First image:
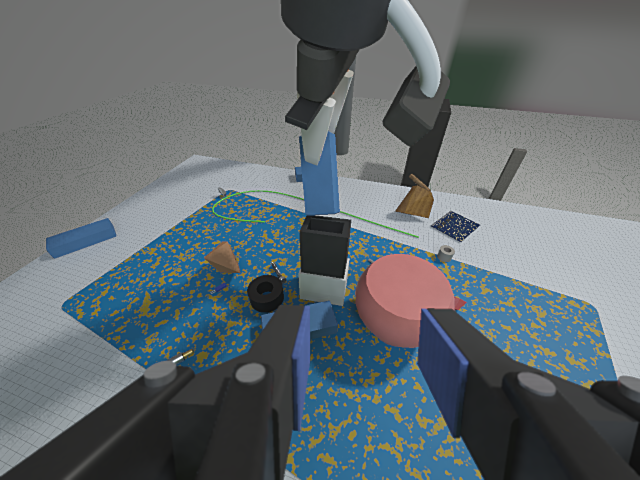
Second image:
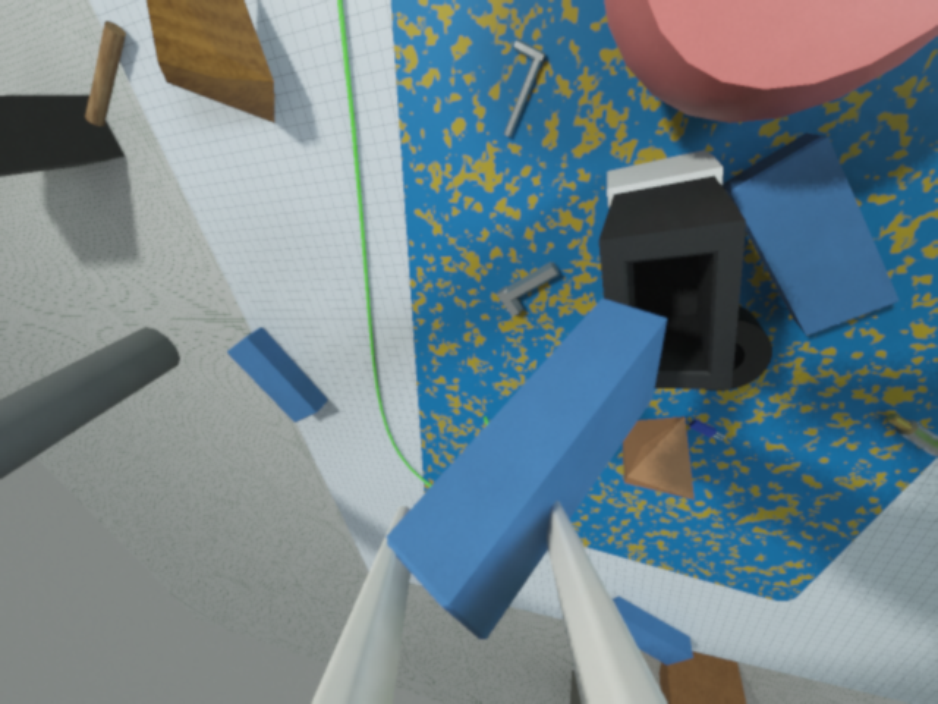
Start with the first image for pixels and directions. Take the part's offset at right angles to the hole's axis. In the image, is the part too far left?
Yes

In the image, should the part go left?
No

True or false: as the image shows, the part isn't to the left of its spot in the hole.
False

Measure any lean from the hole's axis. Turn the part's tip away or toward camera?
away

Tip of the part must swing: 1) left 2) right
1

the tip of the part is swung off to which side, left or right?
right

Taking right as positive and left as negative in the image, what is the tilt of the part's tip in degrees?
6°

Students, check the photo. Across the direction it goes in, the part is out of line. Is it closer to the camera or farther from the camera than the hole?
Farther
